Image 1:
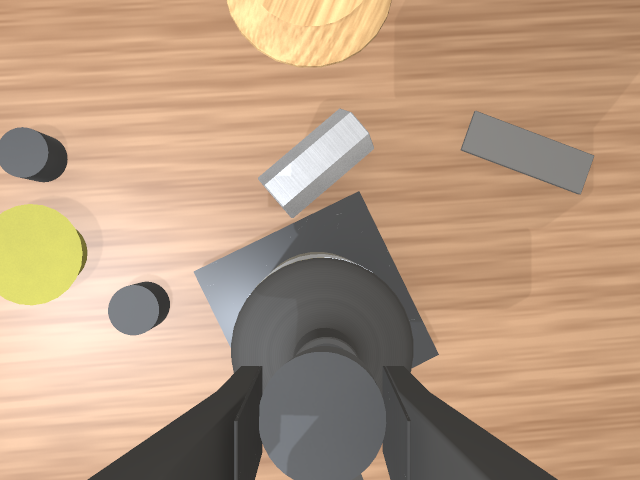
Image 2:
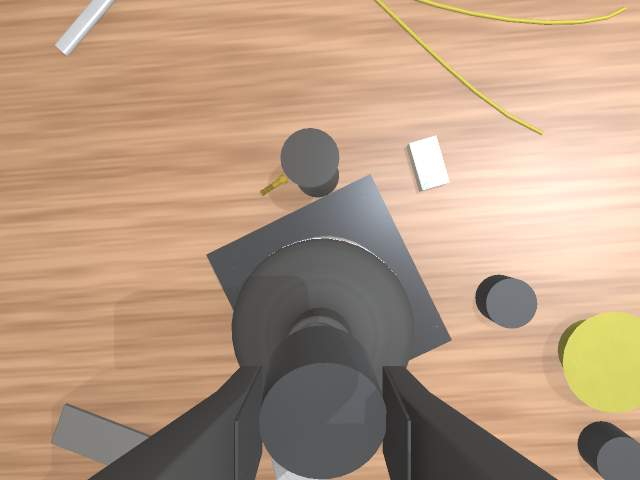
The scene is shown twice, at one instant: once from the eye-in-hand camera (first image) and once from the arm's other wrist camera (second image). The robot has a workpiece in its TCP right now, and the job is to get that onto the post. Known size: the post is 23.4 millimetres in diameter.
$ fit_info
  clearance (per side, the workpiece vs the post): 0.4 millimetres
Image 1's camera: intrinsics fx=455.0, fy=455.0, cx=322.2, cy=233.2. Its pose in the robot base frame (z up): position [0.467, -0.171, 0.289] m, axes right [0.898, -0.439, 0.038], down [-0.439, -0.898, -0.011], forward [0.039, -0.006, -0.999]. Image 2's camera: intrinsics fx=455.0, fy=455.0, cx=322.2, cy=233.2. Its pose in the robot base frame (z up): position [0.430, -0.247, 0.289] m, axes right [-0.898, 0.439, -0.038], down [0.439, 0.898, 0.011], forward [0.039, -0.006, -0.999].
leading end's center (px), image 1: [325, 400]
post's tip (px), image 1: [326, 372]
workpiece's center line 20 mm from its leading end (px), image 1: [322, 416]
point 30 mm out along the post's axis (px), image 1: [331, 405]
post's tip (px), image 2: [318, 351]
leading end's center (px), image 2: [319, 375]
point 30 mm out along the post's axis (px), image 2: [313, 381]
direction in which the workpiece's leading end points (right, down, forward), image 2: [-0.04, -0.18, 0.98]
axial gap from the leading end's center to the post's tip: 25.5 mm
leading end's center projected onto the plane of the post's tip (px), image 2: [323, 350]
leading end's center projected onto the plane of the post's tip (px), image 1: [322, 373]
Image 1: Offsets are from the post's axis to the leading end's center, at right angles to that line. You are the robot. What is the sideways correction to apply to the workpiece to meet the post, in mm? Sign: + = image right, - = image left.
+1.5 mm
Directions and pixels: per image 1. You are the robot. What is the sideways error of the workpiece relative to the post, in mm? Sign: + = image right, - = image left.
-1.5 mm
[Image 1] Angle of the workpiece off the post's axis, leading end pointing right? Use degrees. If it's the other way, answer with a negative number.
3
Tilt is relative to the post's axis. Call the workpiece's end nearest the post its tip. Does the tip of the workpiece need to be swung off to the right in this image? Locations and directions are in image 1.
No.
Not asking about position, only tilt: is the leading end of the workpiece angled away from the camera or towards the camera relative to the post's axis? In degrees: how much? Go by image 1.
away, 10 degrees
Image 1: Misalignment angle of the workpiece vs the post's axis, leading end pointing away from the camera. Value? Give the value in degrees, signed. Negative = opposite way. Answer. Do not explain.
10
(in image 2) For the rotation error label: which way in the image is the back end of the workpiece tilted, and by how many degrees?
Right, 6°
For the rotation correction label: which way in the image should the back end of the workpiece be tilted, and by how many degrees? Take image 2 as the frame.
Left, 6°
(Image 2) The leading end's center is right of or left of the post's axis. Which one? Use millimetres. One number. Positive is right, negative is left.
1.5
